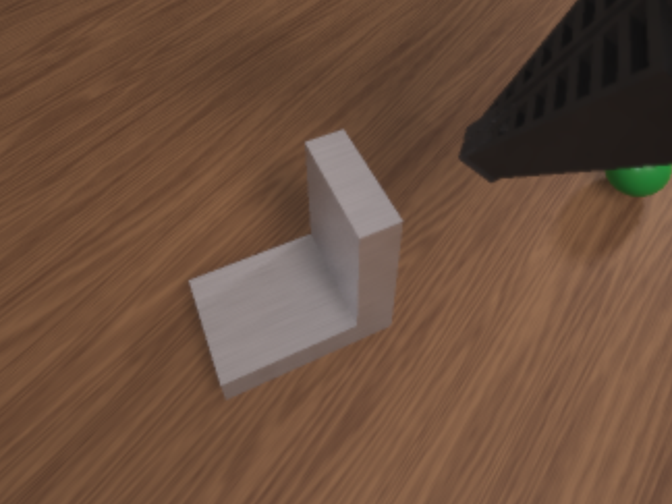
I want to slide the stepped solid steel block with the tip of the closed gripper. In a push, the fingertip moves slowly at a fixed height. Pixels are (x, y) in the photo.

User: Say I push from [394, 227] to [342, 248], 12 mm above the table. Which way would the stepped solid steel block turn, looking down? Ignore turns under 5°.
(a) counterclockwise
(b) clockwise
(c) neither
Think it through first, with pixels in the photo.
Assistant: In the photo, it goes mostly left.
The center of mass is at [318, 267]. Projected to the push's height, it's at [319, 284].
The push's line passes above the center of mass.
Pushing left, above the center of mass, turns it counterclockwise.
Answer: a
